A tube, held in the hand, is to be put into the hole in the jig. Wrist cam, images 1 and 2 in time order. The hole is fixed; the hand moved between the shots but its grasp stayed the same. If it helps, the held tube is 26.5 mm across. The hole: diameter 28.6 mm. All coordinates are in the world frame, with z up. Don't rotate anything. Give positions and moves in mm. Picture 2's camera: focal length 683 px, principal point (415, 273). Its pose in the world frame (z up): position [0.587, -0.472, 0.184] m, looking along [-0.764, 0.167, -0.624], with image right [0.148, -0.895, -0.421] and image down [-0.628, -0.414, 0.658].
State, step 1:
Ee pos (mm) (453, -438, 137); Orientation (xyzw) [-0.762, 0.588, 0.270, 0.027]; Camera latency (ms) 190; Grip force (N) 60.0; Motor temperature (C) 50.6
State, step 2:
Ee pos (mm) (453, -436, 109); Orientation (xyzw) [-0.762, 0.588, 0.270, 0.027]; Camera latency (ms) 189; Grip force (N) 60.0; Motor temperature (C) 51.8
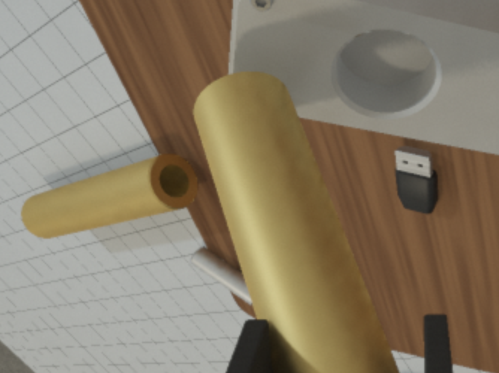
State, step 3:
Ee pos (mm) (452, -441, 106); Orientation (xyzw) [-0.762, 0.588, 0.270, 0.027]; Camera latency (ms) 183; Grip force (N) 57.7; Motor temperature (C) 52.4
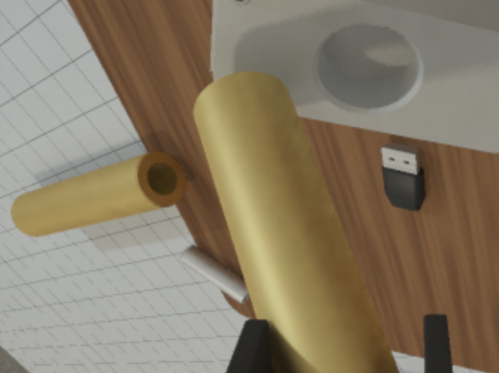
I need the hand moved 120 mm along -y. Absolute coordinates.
(452, -561, 106)

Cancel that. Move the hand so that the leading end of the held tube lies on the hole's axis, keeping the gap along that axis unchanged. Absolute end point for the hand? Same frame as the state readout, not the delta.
(460, -471, 91)

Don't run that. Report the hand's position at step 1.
(453, -438, 137)
